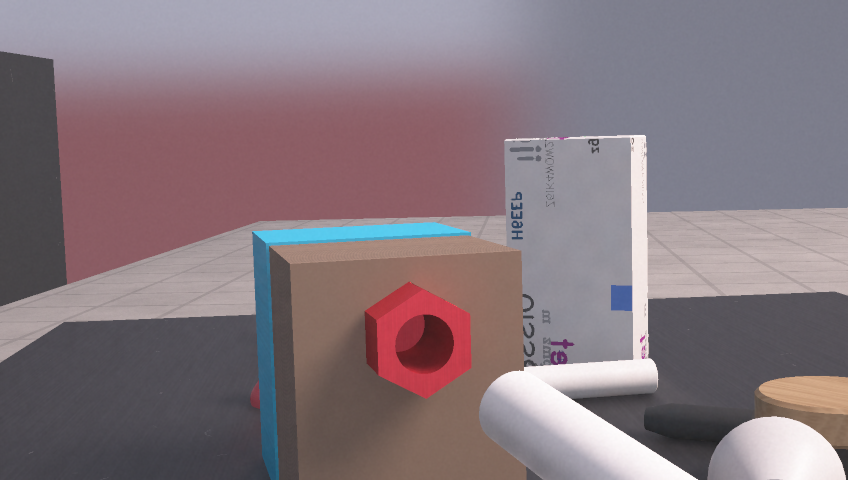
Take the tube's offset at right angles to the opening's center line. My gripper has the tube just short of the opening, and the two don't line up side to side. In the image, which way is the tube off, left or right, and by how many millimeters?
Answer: Left, 0.7 mm
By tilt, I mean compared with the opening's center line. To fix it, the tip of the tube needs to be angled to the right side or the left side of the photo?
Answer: It needs to be angled to the right side.
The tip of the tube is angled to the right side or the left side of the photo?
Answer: It is angled to the left side.
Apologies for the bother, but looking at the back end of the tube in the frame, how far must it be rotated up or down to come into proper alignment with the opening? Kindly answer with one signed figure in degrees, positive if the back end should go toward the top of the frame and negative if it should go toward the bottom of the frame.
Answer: +9°
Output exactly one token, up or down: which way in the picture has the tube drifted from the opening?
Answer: up
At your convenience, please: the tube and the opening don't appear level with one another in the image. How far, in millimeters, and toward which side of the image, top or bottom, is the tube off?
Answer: Toward the top, 0.7 mm
